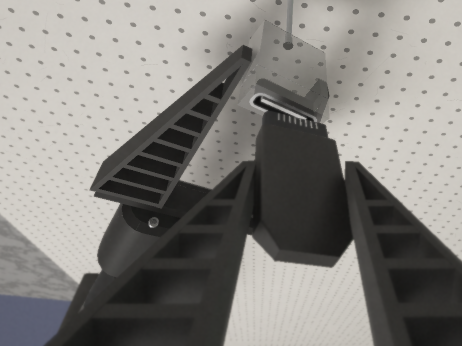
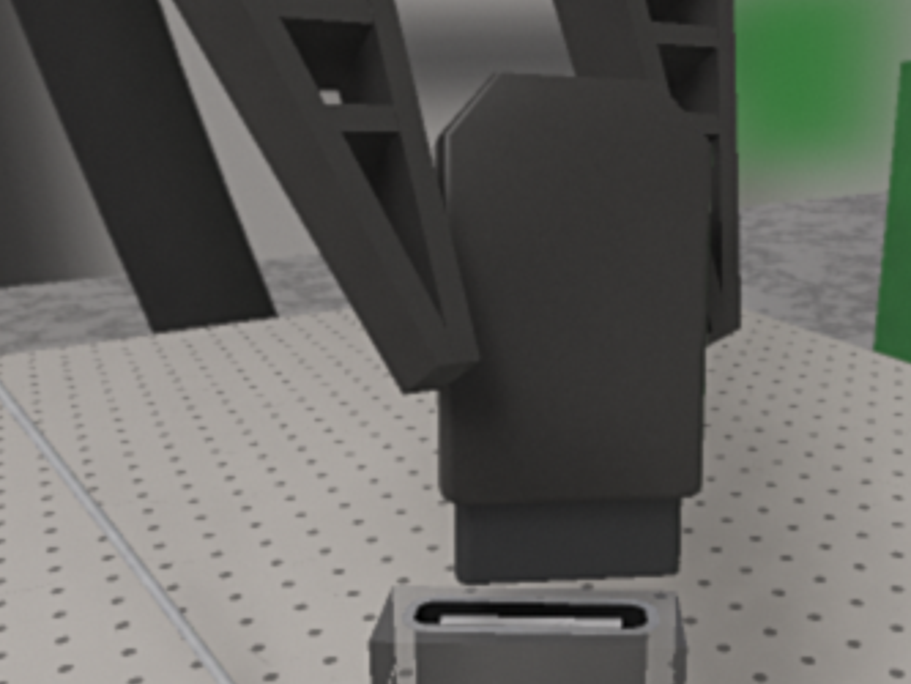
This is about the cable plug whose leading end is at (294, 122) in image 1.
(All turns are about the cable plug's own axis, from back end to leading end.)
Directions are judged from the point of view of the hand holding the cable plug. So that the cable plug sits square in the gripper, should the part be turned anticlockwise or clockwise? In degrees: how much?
21° anticlockwise
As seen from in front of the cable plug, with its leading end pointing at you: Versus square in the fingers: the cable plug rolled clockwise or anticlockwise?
anticlockwise
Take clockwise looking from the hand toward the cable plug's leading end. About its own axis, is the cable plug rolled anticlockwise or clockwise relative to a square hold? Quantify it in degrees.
21° clockwise
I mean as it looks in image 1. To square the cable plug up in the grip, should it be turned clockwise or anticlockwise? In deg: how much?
21° anticlockwise
